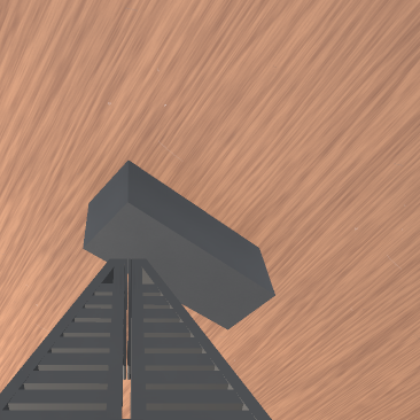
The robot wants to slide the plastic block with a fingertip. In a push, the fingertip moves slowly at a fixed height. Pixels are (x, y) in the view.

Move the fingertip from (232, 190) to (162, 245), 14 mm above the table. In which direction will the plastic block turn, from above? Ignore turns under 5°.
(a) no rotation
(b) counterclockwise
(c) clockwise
b
